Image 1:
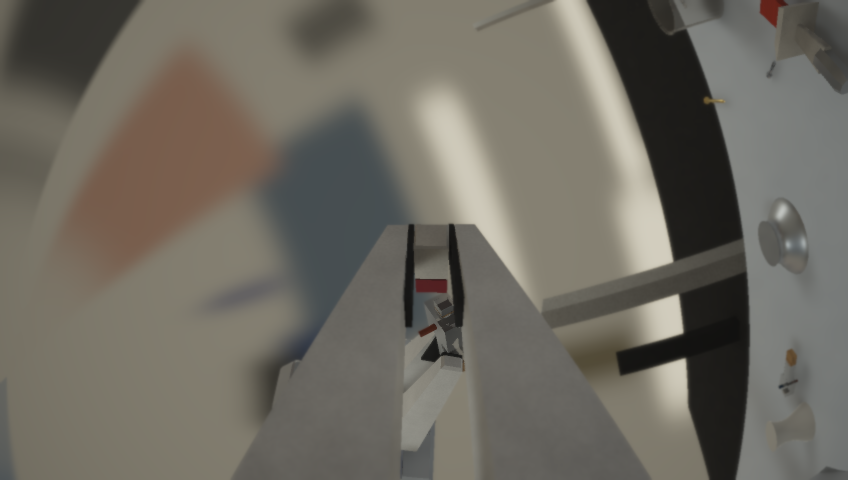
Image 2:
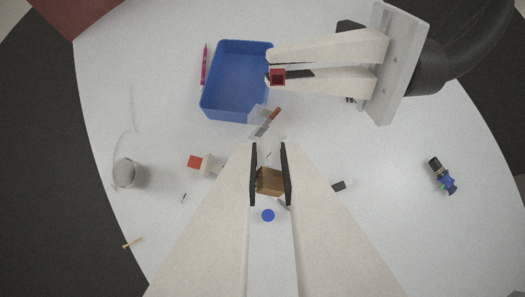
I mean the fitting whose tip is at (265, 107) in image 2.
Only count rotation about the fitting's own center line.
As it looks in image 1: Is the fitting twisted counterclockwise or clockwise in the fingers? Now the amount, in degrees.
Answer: counterclockwise, 31°
